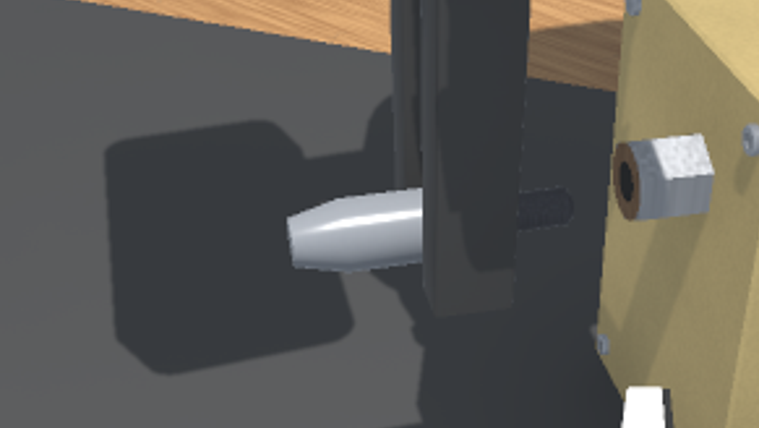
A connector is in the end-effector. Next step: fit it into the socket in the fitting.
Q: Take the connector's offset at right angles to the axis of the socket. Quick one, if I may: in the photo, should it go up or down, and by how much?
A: Up, 2.3 mm
